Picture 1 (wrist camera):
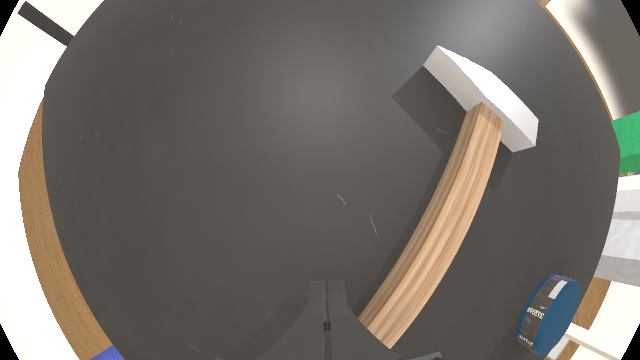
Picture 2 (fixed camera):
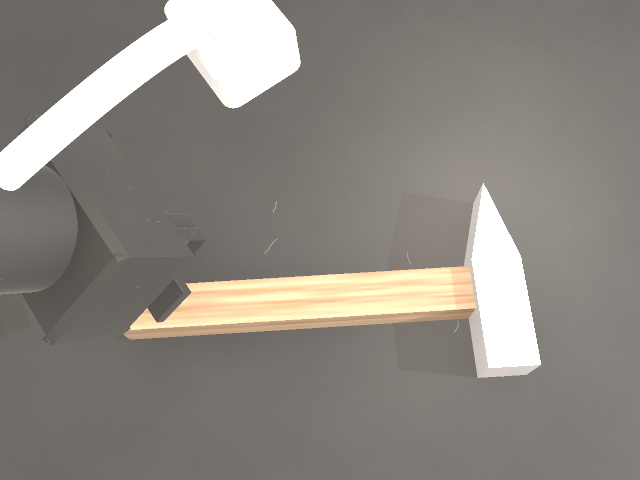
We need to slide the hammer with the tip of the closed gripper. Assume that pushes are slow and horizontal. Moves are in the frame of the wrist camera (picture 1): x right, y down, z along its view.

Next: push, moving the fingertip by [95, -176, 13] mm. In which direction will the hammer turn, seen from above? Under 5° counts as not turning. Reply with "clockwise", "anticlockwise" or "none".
clockwise

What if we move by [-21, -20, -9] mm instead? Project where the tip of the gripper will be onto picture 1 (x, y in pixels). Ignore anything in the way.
[287, 260]

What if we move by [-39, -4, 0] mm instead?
[260, 278]

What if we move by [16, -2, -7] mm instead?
[355, 288]

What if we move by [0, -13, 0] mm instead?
[326, 267]
